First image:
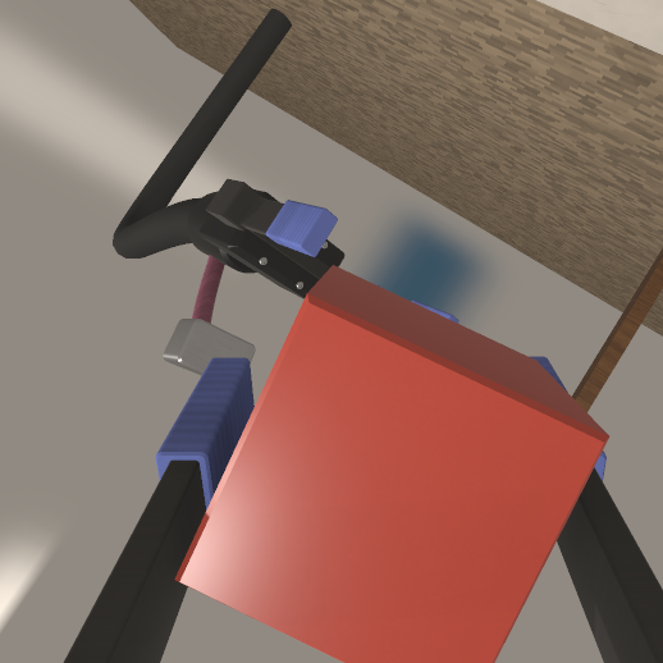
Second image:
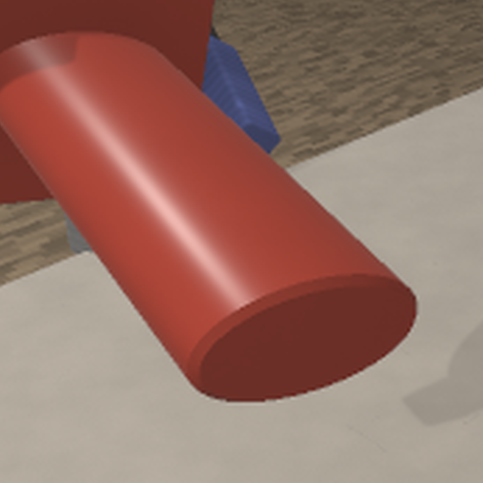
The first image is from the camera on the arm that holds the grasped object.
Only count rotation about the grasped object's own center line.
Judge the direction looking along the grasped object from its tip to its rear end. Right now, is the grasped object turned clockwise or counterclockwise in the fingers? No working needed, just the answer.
counterclockwise
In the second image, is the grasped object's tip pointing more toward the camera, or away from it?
toward
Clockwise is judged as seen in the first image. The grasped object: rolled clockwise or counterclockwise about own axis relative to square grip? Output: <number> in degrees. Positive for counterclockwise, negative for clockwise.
-26
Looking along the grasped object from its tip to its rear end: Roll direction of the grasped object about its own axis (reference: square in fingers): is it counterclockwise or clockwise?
counterclockwise
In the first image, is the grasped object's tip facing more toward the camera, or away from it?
away
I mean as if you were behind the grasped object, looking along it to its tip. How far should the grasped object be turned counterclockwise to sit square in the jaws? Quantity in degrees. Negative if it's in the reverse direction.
26
